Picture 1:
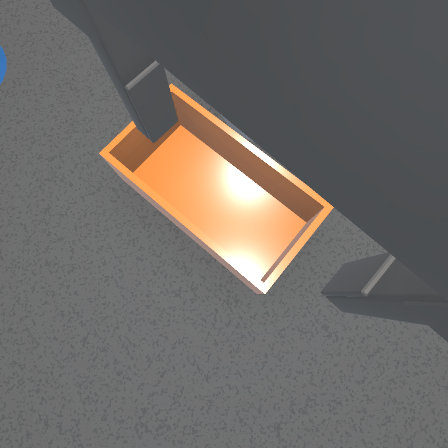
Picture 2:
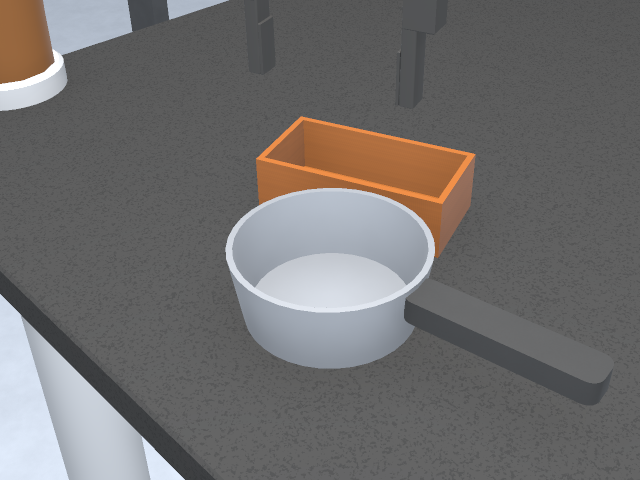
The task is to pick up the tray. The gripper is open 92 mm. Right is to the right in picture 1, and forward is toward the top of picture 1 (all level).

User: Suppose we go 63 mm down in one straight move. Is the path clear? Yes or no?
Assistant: Yes
